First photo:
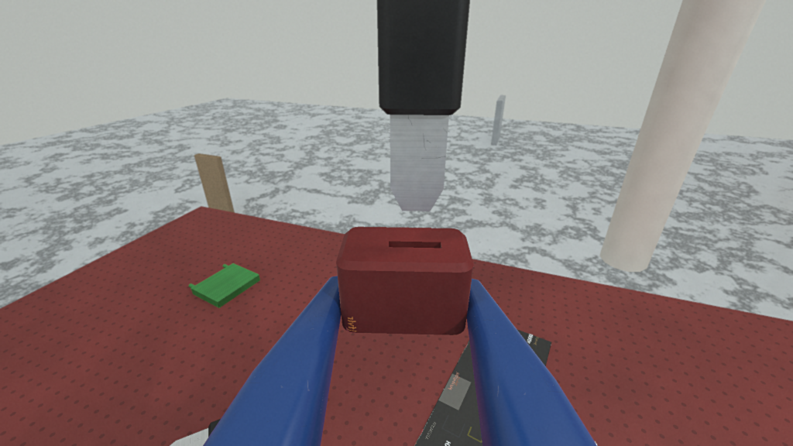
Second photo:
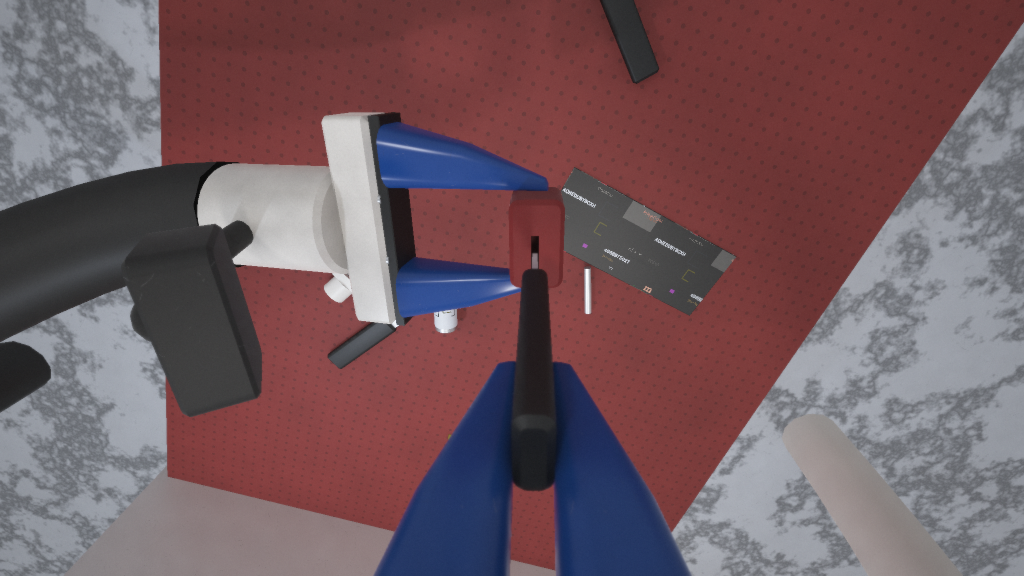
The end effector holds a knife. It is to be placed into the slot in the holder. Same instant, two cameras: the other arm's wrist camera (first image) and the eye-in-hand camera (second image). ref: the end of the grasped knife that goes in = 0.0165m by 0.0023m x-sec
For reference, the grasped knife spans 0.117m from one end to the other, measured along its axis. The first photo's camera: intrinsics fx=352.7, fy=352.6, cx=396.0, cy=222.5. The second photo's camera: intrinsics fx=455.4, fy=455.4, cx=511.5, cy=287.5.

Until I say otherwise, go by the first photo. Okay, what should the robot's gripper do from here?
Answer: It's lined up and straight, so push it straight in.

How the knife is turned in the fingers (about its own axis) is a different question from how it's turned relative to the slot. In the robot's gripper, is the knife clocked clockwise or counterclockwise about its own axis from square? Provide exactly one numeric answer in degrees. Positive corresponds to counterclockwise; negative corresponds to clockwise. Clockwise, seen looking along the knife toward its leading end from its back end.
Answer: 0
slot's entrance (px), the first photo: [414, 244]
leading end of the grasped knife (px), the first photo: [416, 210]
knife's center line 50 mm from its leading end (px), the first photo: [421, 35]
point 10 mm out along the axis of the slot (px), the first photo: [415, 218]
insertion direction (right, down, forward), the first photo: [0.00, 0.87, 0.49]
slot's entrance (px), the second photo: [535, 253]
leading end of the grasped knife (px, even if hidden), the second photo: [534, 264]
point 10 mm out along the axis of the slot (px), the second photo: [534, 261]
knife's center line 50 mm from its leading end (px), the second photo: [534, 316]
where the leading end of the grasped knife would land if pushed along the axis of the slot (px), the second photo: [535, 253]
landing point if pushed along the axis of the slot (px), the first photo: [414, 244]
